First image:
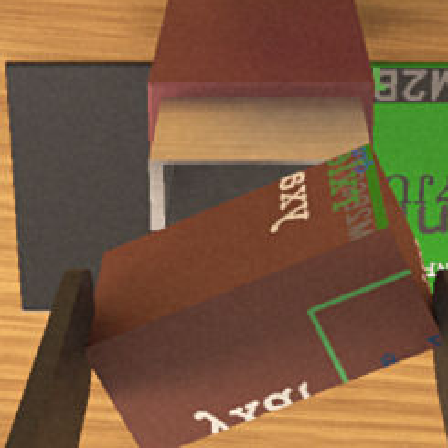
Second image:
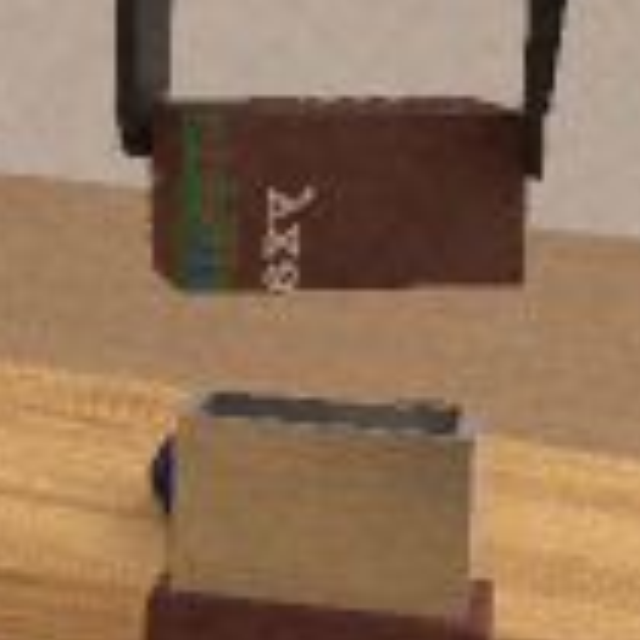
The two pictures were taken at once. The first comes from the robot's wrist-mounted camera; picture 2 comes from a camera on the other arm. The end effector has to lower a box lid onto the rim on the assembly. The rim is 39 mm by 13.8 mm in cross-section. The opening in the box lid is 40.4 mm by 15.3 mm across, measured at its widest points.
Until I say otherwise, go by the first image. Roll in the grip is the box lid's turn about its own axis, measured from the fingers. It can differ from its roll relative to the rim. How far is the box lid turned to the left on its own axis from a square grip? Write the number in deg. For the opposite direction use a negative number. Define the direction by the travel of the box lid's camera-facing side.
25
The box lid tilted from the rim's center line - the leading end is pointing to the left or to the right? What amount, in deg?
0°
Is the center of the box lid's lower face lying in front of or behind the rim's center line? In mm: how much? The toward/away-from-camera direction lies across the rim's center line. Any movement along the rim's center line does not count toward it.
In front, 2.5 mm
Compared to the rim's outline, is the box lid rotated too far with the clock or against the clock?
against
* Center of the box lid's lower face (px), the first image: [262, 248]
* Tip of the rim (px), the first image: [261, 195]
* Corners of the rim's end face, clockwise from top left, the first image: [149, 160], [373, 159], [371, 230], [151, 230]
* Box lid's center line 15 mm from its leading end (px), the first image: [262, 311]
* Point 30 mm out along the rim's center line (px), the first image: [261, 306]
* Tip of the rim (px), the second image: [329, 412]
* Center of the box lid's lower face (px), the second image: [331, 274]
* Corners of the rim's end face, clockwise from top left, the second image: [197, 388], [480, 411], [474, 439], [175, 413]
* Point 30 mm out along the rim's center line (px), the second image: [337, 192]
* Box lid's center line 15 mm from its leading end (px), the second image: [334, 162]
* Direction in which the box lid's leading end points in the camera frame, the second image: [-0.02, 0.99, 0.12]
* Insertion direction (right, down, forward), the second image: [-0.02, 0.99, 0.12]
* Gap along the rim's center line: 19.3 mm
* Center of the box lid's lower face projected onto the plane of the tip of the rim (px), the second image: [326, 417]
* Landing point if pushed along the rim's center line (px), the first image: [262, 182]
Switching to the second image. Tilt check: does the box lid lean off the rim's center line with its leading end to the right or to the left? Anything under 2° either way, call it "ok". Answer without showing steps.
ok
